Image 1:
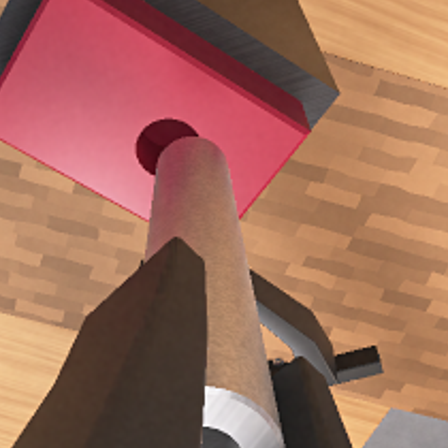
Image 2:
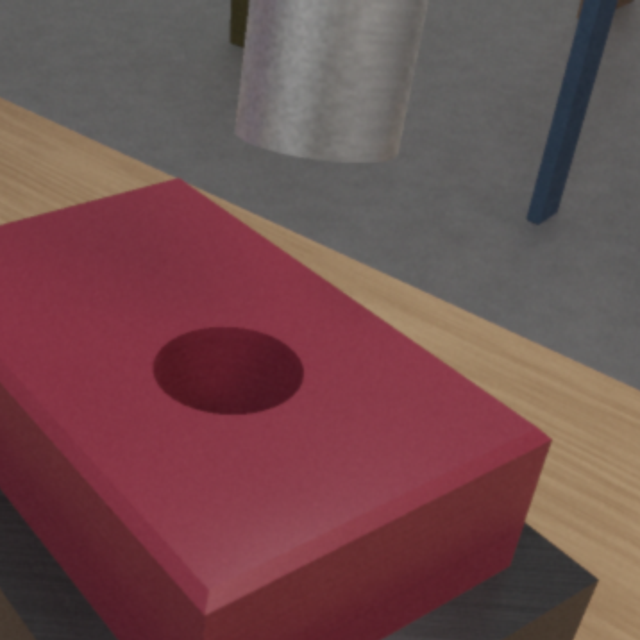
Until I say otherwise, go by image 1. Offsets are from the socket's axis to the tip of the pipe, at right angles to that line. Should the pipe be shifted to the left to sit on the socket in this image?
Yes

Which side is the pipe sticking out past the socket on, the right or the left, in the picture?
right

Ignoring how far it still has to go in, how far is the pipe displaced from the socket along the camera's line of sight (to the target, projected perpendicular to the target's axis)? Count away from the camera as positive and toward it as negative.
-7.9 mm

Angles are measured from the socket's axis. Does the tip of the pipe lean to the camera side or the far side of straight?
It leans to the far side, by 11.9°.

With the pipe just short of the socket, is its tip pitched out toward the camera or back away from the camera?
Back away from the camera

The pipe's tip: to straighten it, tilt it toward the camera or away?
Toward, by 11.9°.
